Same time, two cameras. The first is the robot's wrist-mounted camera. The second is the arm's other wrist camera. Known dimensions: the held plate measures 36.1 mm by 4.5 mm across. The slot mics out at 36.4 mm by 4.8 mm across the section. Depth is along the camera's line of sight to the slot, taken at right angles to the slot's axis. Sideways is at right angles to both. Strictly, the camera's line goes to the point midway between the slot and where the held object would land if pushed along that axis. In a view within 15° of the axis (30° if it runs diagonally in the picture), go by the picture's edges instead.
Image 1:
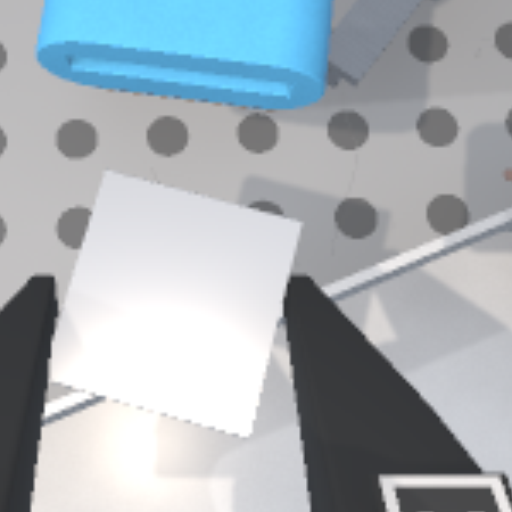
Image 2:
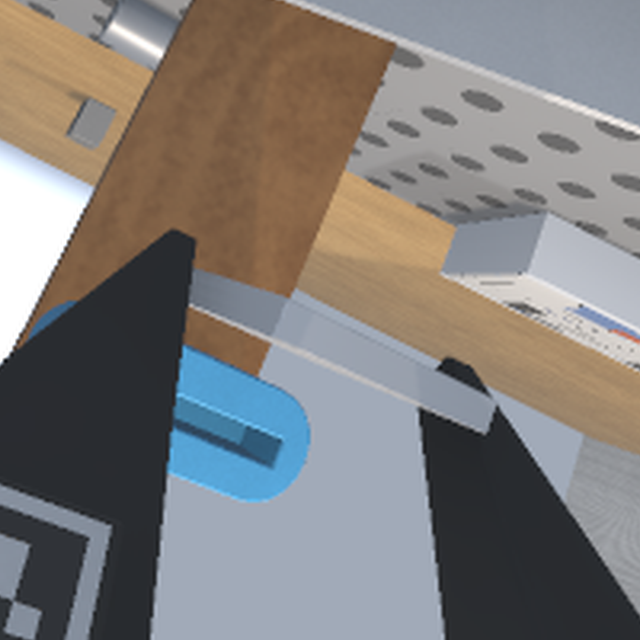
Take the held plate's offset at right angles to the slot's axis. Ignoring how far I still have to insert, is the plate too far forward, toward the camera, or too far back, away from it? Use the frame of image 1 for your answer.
It's too far back.

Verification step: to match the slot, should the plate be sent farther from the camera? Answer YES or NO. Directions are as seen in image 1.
NO

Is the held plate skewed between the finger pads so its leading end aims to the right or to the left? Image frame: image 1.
Right

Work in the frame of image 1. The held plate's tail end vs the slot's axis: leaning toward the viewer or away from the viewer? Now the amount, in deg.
Toward, 1°

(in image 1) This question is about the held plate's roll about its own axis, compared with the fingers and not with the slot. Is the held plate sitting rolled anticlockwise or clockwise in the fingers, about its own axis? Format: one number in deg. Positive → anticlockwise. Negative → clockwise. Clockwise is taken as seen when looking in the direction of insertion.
0

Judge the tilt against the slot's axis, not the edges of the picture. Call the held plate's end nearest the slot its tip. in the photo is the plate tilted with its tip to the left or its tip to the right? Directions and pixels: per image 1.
right

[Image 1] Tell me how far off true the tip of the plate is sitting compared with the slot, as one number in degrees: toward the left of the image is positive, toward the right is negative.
-8°

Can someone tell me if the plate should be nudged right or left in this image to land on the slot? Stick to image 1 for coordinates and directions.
It should be nudged left.

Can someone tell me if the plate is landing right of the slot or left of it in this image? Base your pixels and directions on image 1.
It's landing right of it.

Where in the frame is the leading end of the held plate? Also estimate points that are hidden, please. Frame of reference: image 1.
(202, 198)

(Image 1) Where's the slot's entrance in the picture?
(179, 76)

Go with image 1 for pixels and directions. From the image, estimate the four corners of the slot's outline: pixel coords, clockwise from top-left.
(68, 56), (291, 84), (287, 95), (71, 68)

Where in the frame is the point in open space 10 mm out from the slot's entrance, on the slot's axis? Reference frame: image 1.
(171, 133)

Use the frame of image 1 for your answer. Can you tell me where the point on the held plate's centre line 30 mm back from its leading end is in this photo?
(157, 360)

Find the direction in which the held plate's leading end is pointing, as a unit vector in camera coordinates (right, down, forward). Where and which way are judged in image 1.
[0.27, -0.93, 0.25]

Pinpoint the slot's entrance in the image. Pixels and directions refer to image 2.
(190, 417)

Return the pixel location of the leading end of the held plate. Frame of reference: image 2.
(236, 311)

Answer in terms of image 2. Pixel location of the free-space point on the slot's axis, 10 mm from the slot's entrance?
(211, 432)

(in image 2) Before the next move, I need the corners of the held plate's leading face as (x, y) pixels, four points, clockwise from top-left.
(147, 252), (326, 337), (315, 363), (134, 281)

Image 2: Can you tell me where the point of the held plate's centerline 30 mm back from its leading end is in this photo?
(353, 355)

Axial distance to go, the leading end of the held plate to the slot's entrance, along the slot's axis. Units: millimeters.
15 mm

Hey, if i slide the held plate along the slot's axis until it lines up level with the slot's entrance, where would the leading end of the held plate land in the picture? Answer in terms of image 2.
(203, 300)

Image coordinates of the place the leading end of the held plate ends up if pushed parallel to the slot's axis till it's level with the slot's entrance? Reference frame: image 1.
(212, 118)

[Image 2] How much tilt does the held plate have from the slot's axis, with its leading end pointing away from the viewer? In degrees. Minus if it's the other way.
-8

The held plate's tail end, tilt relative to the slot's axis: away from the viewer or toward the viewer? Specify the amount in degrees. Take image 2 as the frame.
Away, 8°
